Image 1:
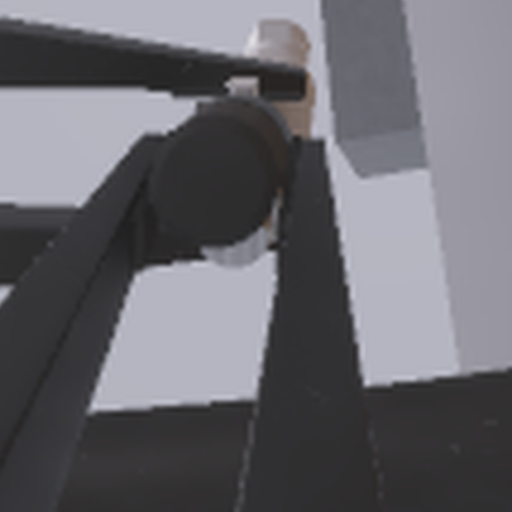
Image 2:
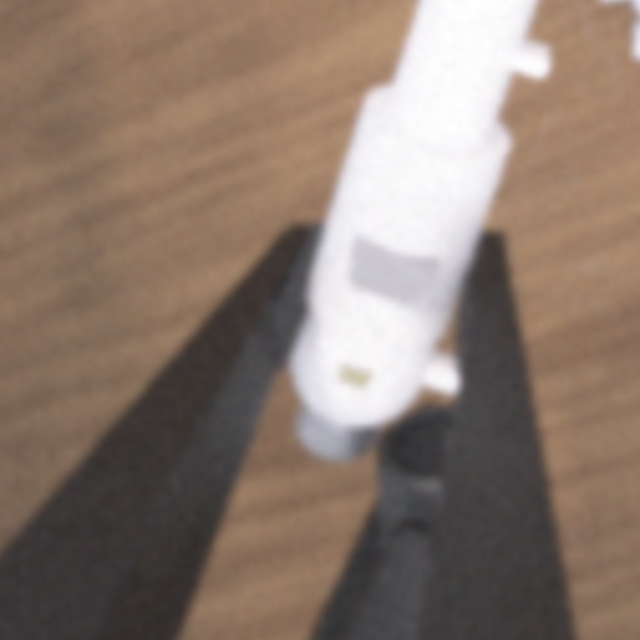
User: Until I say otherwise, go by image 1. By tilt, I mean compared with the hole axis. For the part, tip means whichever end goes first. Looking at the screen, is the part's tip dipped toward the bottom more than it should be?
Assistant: Yes

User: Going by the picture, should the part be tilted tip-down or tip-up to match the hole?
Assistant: tip-up

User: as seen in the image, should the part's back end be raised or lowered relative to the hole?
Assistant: it should be lowered.

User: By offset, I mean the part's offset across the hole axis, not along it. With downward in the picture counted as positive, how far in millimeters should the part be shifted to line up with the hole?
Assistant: -12.7 mm

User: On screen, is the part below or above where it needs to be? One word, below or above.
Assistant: below

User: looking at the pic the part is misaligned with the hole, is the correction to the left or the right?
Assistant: to the right

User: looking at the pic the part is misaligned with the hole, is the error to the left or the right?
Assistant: to the left
